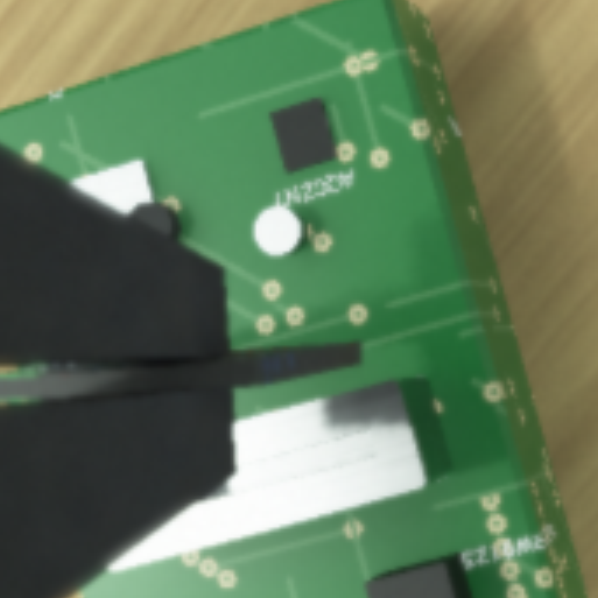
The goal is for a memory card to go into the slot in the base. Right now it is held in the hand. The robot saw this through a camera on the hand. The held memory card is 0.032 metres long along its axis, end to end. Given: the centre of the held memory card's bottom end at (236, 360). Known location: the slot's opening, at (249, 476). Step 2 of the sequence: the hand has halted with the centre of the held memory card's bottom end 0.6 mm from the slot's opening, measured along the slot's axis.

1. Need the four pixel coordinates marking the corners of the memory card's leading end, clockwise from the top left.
(113, 357), (361, 341), (363, 364), (115, 379)
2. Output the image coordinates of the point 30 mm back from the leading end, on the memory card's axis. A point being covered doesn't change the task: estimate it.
(116, 380)
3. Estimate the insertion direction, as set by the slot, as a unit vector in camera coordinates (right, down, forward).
[0.19, -0.05, 0.98]
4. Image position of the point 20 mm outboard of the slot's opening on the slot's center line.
(176, 496)
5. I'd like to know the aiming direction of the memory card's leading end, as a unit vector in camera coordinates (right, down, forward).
[0.20, -0.09, 0.98]
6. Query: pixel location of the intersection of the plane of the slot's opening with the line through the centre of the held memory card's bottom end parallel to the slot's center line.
(238, 360)
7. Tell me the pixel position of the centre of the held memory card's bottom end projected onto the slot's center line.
(247, 477)
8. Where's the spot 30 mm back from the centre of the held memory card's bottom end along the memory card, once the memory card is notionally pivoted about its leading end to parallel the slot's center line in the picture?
(117, 367)
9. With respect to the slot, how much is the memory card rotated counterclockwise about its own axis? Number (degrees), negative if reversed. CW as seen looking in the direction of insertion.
-12
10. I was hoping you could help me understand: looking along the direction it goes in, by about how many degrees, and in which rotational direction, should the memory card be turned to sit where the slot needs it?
12° counterclockwise
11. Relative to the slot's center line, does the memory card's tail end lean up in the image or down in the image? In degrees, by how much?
Down, 2°
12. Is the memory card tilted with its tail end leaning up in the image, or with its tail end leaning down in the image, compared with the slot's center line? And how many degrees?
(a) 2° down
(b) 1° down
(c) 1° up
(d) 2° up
a
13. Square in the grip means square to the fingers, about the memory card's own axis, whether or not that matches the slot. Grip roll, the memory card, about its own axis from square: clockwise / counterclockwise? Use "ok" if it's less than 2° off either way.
ok
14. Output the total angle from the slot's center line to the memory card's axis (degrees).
2°
